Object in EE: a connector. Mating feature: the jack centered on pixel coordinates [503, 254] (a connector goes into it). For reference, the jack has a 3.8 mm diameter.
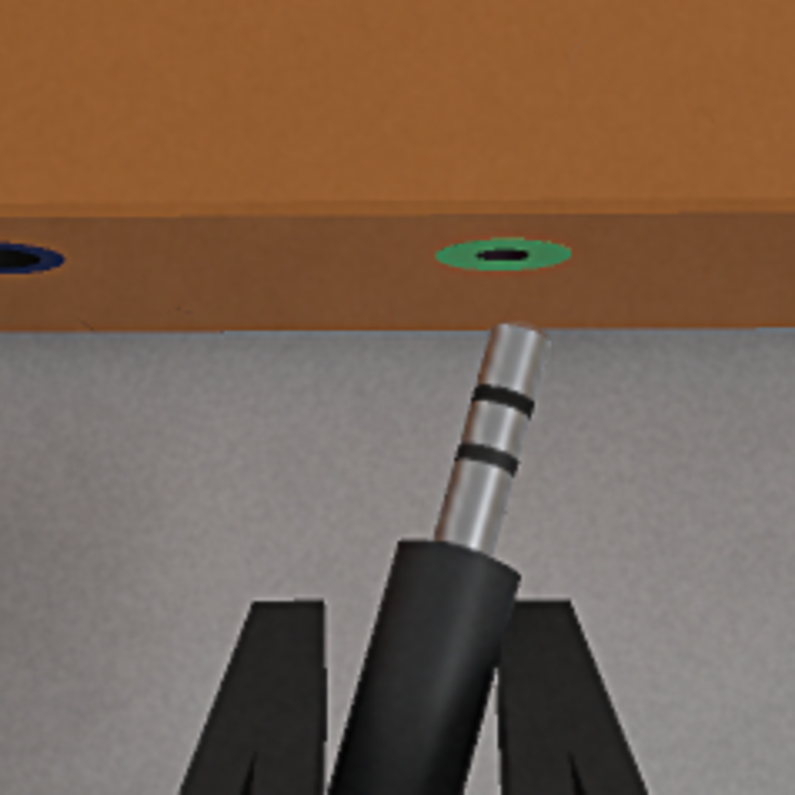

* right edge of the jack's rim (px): (531, 254)
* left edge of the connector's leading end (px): (502, 322)
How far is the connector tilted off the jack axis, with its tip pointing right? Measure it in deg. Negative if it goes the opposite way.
15.8
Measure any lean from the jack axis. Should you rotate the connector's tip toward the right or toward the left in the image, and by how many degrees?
Toward the left, 15.8°
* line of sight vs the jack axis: 76.9°
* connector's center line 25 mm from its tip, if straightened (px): (531, 776)
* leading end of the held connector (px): (523, 328)
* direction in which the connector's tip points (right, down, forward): [0.27, -0.90, 0.34]
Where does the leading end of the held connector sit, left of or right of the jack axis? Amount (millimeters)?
right, 1.1 mm
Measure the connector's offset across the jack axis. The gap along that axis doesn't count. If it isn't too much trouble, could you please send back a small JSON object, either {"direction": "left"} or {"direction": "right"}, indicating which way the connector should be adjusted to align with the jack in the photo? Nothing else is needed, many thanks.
{"direction": "left"}
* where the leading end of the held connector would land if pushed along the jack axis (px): (520, 170)
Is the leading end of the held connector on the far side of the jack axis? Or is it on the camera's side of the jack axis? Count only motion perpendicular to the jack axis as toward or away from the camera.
camera's side
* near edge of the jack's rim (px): (503, 248)
